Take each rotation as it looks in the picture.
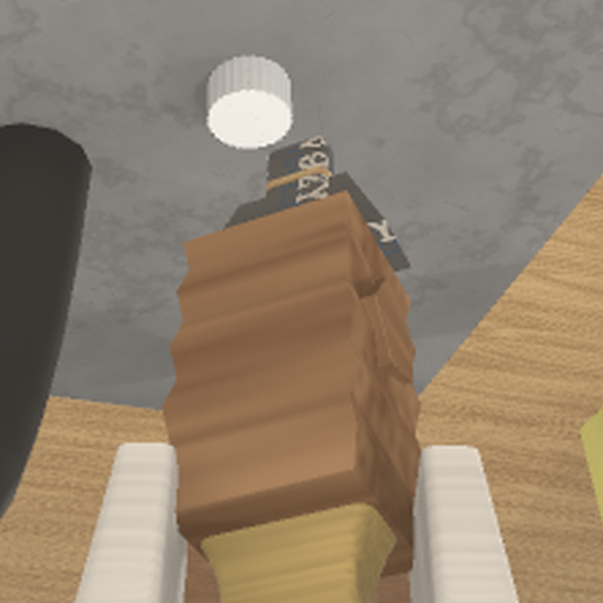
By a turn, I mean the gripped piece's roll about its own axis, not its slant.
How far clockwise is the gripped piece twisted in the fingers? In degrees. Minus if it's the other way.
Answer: -24

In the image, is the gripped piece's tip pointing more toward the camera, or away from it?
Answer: Away
